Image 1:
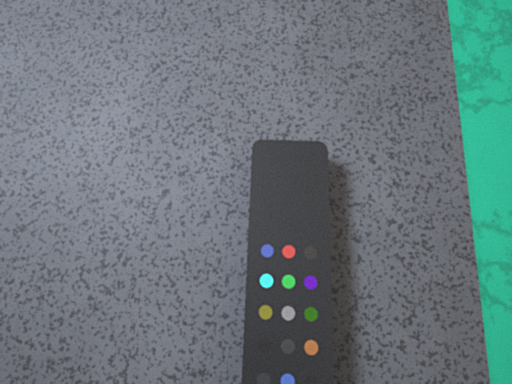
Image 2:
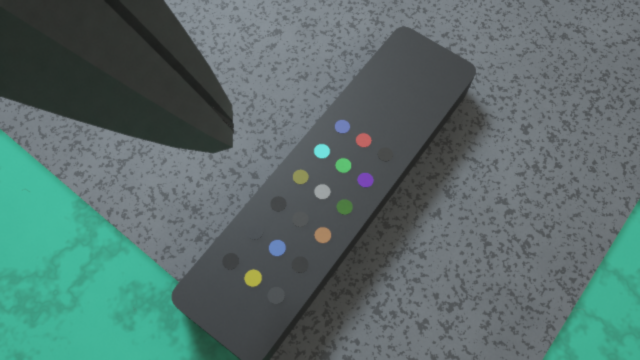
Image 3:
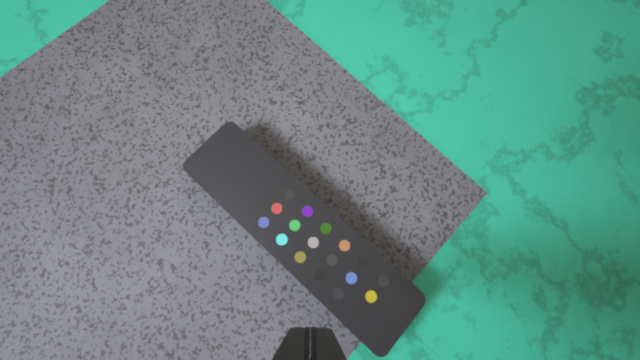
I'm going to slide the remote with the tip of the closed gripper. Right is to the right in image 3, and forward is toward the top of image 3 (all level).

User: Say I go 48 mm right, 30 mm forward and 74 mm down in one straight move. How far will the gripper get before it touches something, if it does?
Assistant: About 72 mm
